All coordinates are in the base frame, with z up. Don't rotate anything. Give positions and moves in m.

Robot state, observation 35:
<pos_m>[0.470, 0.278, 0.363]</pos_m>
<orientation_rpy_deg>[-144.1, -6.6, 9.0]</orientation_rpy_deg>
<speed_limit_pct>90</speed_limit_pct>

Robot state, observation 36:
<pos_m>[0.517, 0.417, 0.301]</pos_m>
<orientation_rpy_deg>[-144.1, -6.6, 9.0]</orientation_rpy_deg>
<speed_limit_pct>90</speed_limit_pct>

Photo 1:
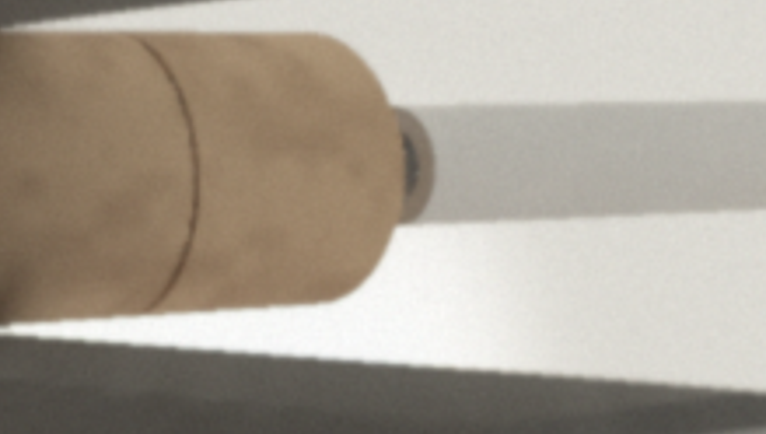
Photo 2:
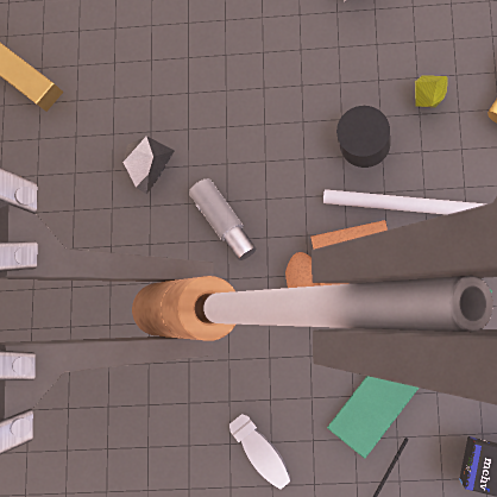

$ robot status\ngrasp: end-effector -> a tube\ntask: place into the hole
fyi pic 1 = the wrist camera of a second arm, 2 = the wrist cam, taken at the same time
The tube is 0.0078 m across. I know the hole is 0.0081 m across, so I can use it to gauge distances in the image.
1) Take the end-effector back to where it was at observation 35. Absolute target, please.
[0.470, 0.278, 0.363]
